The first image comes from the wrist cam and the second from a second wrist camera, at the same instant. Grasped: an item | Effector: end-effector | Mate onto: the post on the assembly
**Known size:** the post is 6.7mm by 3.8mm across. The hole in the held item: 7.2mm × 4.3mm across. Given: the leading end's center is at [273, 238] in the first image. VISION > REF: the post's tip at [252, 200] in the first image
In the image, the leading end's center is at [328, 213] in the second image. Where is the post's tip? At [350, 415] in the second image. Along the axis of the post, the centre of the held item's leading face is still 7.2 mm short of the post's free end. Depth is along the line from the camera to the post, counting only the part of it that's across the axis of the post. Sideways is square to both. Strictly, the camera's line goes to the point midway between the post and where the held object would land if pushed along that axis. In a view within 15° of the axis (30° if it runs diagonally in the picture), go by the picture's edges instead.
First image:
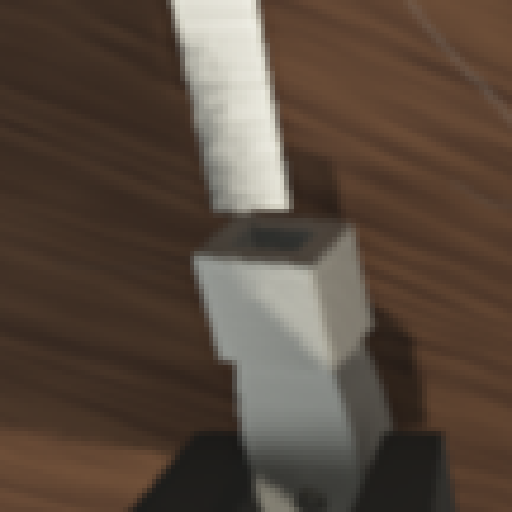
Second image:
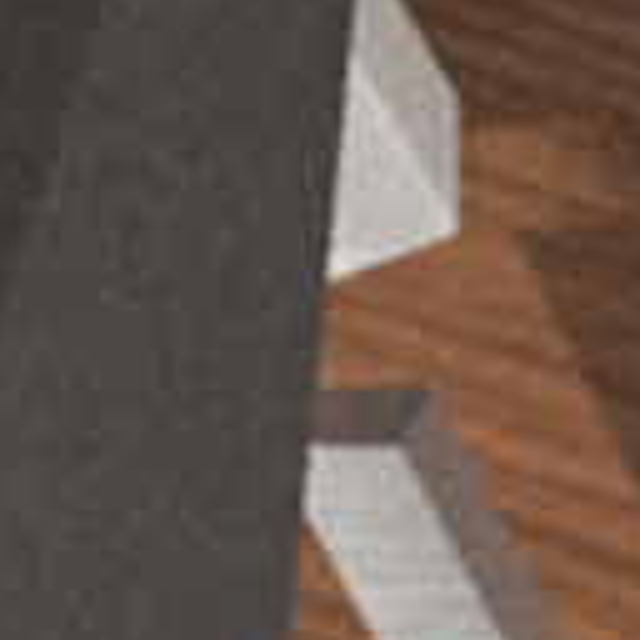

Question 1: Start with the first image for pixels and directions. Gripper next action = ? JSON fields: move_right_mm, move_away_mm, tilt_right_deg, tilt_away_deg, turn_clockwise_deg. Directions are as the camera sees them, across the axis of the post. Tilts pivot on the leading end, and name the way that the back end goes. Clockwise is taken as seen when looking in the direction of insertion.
{"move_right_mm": -1.3, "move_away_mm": -5.4, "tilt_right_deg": -3, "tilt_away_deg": 2, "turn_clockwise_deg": 23}
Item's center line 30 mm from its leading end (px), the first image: [329, 477]
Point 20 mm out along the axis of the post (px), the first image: [283, 375]
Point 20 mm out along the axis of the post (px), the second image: [174, 87]
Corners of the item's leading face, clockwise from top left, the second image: [200, 192], [460, 96], [461, 236], [189, 336]
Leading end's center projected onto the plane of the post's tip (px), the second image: [386, 326]
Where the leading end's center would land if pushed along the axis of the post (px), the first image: [262, 173]

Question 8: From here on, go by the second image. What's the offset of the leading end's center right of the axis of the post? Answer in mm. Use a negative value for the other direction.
+3.2

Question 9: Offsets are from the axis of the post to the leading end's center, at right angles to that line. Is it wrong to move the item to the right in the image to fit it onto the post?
Yes

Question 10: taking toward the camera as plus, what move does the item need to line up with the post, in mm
+4.5 mm

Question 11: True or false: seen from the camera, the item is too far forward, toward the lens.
False
